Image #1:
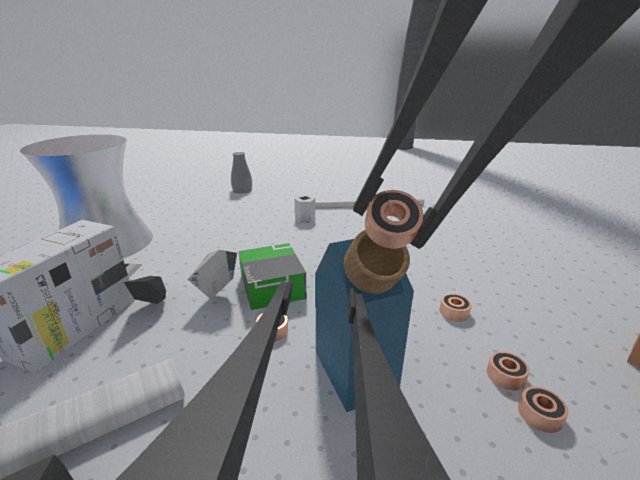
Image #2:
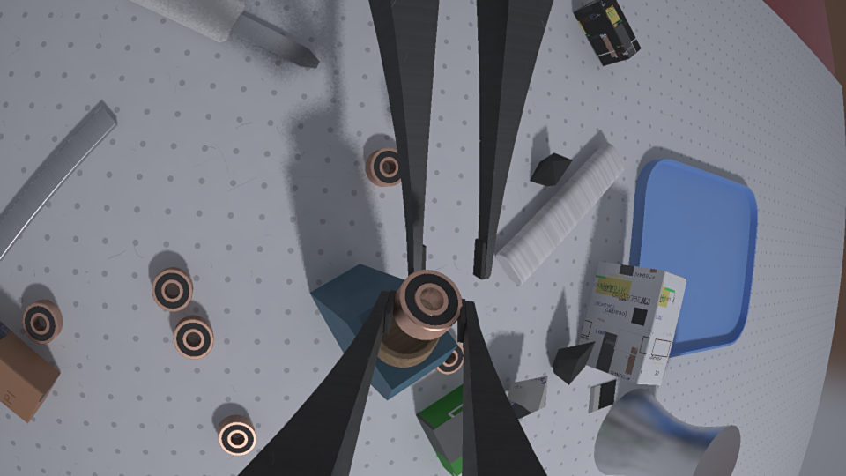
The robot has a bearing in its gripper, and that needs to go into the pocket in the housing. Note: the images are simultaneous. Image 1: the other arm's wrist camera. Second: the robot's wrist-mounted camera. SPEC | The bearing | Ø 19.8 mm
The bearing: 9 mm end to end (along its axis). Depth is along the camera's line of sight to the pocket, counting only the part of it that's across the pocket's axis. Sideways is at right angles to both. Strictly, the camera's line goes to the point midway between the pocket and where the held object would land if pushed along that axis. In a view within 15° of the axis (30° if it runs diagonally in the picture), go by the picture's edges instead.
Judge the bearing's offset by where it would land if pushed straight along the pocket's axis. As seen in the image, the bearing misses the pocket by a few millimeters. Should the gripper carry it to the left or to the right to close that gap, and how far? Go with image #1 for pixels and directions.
To the right, 3.6 mm

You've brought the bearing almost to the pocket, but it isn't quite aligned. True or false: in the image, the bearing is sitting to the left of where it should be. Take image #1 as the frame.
True

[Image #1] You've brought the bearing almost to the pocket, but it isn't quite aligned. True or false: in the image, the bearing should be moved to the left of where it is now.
False

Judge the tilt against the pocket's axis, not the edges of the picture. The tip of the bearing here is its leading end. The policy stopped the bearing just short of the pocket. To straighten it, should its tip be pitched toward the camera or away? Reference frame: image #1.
Its tip should be pitched toward the camera.

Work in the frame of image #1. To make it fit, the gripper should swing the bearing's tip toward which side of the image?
Left

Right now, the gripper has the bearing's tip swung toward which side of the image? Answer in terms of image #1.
Right

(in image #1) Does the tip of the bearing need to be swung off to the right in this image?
No.
